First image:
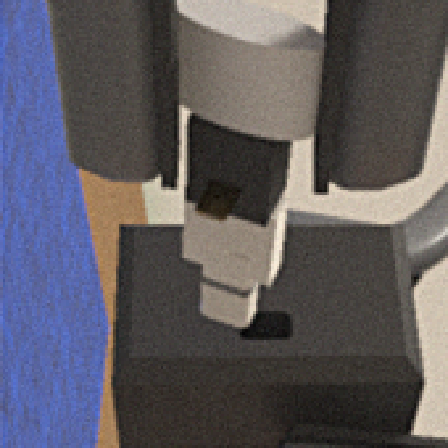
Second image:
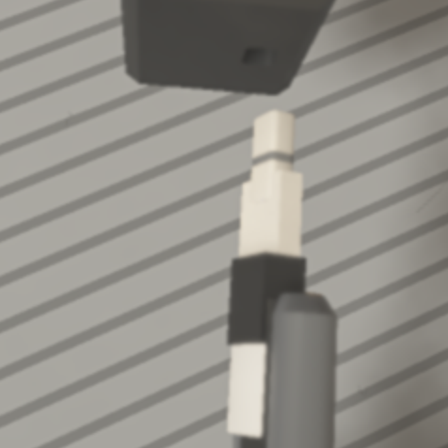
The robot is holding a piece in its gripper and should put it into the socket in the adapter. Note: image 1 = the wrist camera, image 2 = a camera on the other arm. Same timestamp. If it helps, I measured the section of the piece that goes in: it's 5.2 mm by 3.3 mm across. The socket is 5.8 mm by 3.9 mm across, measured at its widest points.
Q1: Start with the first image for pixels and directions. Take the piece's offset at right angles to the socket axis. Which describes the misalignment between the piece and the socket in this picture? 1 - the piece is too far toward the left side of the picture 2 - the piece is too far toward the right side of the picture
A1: 1
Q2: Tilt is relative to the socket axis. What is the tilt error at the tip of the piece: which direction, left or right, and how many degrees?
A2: Left, 2°
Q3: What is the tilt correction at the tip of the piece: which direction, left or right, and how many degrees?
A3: Right, 2°
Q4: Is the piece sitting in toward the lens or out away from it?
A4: in
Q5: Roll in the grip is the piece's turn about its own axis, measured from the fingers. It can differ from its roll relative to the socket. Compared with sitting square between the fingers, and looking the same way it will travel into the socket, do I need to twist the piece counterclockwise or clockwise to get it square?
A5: counterclockwise
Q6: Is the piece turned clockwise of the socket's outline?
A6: Yes.
